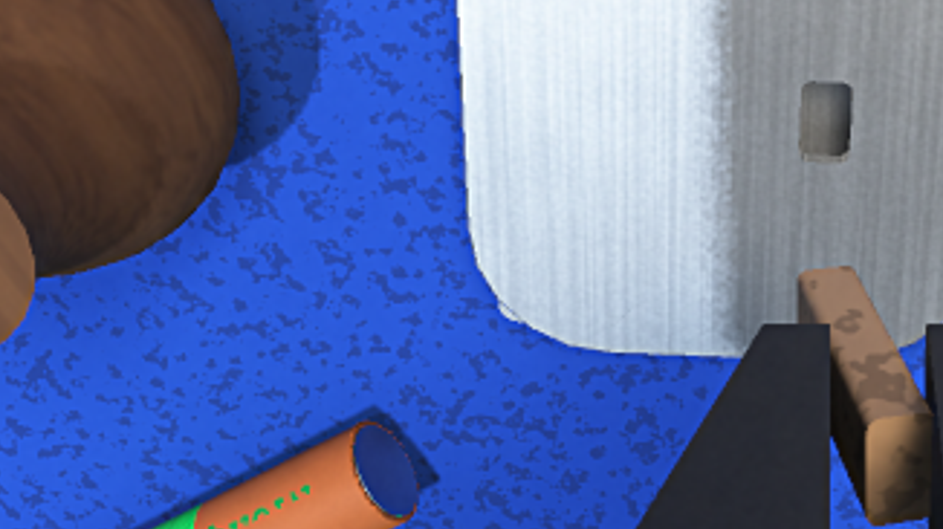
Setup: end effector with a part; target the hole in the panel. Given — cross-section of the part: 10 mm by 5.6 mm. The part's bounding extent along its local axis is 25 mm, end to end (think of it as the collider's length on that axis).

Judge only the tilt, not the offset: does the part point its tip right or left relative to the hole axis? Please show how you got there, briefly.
Tip at (826, 316)
20 mm back along its center line: (883, 433)
If it were straight, that would be at (826, 446)
The difference has a component of 56.4 px right
At about 12.33 px/mm, that's 56.4 / 12.33 = 4.6 mm
Its tail end leans asin(4.6 / 20) = 13° that way, so its tip points left
Final answer: left
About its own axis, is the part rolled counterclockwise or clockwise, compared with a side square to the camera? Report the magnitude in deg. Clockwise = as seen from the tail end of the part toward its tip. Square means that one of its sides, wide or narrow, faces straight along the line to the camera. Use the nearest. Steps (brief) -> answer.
Across its tip, its midline runs from (797, 320) to (856, 312)
Square to the camera, that would run from (799, 329) to (854, 303)
So it's rolled about 22° clockwise
Final answer: 22° clockwise
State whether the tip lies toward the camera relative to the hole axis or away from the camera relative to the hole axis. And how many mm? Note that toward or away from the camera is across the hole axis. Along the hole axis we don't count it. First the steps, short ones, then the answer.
Tip at (826, 316), hole at (825, 122)
Gap along the axis ≈ 46.2 mm
Pushed straight in, it lands at (826, 105)
Its miss has a component of 17.6 px toward the camera
Scale that way ≈ 7.81 px/mm
Offset = 17.6 / 7.81 = 2.3 mm
Final answer: 2.3 mm toward
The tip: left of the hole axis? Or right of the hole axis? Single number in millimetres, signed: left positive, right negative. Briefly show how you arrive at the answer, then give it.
Tip at (826, 316), hole at (825, 122)
Gap along the axis ≈ 46.2 mm
Pushed straight in, it lands at (826, 105)
Its miss has a component of 1.4 px right
Scale that way ≈ 8.63 px/mm
Offset = 1.4 / 8.63 = 0.2 mm
Final answer: -0.2
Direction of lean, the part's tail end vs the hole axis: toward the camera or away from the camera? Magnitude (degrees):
3° toward
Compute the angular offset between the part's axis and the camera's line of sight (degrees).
32
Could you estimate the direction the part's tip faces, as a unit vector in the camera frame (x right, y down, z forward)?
[-0.23, -0.38, 0.89]
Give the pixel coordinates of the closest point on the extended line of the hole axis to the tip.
(825, 337)
